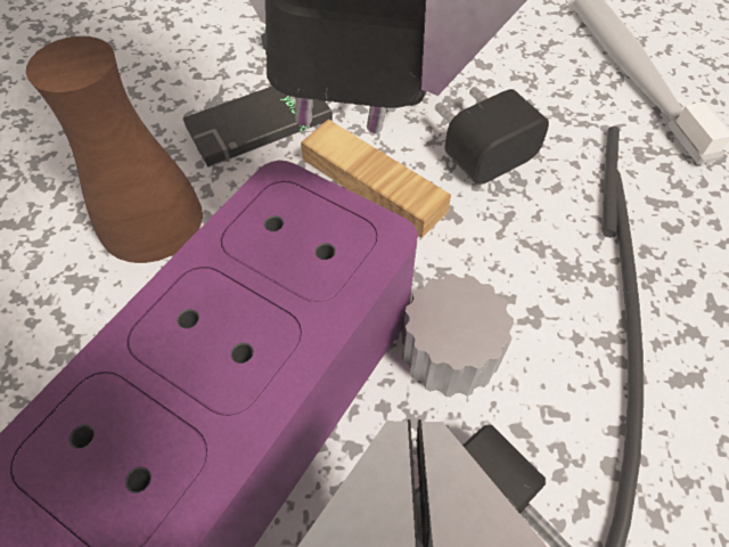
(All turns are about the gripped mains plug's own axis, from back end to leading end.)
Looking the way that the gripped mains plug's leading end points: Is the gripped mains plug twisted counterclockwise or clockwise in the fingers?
Counterclockwise
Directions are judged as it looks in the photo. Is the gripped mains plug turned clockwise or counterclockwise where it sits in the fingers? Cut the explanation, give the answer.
Counterclockwise
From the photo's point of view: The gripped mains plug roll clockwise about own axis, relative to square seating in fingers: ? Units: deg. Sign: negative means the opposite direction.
-32
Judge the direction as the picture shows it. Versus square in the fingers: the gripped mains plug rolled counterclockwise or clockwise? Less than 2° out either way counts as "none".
Counterclockwise
